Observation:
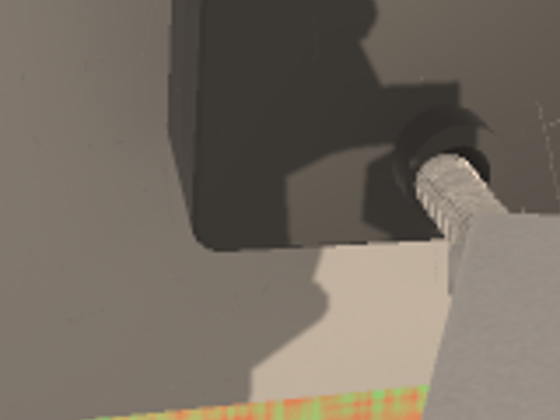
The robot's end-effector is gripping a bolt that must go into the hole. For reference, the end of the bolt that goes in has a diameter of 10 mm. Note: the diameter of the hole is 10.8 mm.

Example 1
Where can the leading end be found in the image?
(443, 181)
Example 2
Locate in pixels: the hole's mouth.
(459, 176)
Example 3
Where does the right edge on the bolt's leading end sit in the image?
(471, 176)
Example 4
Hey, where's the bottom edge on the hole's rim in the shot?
(460, 206)
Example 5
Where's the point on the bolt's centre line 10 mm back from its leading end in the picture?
(462, 205)
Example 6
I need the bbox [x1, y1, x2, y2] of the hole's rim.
[427, 146, 490, 206]
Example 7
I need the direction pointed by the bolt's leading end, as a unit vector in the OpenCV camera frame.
[-0.38, -0.29, 0.88]
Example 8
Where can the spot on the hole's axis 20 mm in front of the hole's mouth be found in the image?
(499, 228)
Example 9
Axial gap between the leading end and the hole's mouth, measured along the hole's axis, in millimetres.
0.2 mm
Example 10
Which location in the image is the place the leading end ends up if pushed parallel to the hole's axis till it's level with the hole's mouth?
(443, 180)
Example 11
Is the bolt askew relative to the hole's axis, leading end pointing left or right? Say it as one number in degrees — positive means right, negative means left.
-0.3
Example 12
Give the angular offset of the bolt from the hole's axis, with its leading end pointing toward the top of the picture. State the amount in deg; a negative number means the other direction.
-1.0
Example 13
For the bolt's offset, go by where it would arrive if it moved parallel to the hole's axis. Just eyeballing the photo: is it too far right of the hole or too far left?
It's too far left.
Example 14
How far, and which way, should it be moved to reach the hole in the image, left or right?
2.8 mm right
